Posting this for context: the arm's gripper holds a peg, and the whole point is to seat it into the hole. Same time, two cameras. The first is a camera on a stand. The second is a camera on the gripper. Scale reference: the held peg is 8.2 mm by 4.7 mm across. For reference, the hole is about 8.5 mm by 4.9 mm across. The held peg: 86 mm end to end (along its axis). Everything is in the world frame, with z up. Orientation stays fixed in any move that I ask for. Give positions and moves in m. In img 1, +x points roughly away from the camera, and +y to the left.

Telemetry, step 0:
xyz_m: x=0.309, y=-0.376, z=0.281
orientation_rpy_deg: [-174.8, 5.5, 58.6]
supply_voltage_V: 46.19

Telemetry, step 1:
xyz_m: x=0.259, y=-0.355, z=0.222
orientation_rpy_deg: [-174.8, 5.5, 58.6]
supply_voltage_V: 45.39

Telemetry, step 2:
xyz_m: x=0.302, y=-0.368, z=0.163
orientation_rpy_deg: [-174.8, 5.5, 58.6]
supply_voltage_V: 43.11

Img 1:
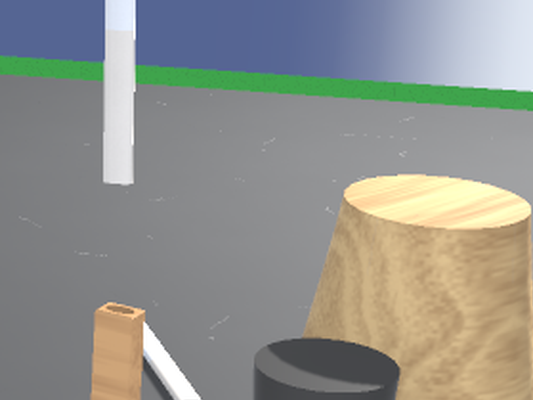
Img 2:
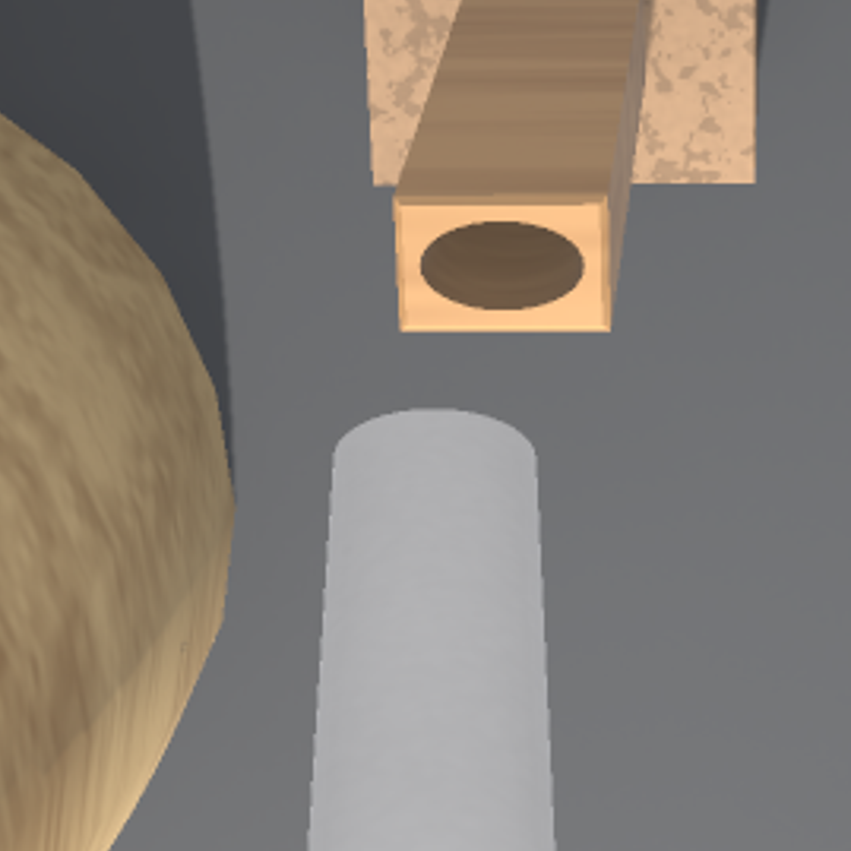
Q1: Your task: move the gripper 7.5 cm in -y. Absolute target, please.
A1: x=0.302, y=-0.443, z=0.163

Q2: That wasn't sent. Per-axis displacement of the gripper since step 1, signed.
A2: x=0.043, y=-0.013, z=-0.059
